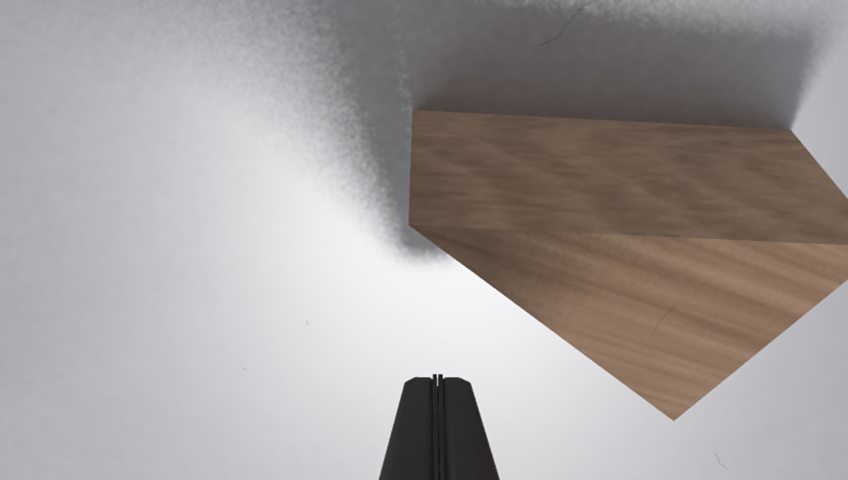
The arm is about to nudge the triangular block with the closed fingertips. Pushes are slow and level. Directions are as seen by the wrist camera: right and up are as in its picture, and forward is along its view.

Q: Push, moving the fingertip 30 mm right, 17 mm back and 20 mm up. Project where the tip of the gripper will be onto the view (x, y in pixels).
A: (619, 297)

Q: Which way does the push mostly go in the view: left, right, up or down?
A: right

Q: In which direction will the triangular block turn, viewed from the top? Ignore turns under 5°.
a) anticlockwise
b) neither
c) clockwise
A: b

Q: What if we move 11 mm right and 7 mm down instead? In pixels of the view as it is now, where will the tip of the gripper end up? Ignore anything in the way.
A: (493, 428)

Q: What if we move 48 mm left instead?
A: (191, 390)

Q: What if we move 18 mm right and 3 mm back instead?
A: (531, 393)

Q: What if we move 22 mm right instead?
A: (550, 392)

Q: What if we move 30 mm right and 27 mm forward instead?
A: (560, 364)
